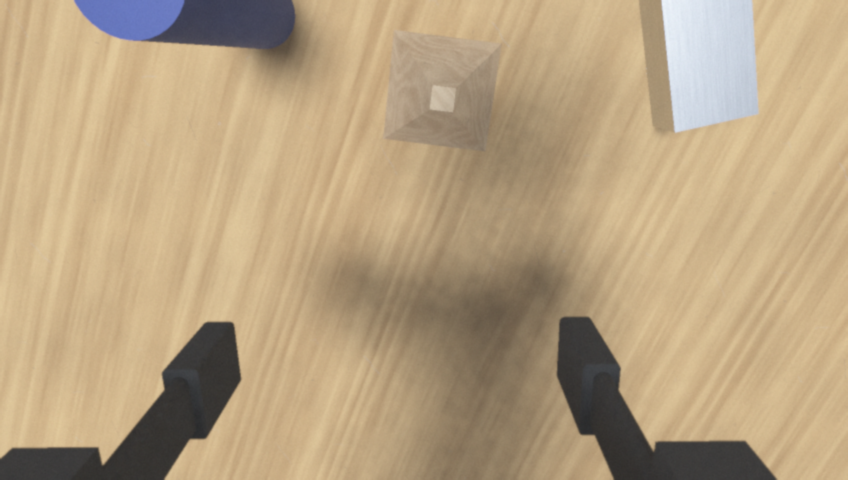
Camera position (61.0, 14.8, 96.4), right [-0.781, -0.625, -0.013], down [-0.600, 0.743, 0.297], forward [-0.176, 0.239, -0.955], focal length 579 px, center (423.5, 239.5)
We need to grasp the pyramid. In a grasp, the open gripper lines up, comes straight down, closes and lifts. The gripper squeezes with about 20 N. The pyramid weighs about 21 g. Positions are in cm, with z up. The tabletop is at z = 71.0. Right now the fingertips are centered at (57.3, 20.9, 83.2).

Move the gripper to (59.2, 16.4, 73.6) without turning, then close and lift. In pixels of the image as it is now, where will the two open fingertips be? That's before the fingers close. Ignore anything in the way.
(338, 123) and (547, 119)

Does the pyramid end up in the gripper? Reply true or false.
true

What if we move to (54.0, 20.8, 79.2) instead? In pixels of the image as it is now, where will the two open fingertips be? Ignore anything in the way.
(361, 347) and (607, 344)

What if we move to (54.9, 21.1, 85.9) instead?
(285, 479) and (658, 475)

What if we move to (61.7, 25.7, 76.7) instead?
(123, 291) and (341, 288)

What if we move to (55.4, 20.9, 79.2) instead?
(325, 324) and (574, 321)
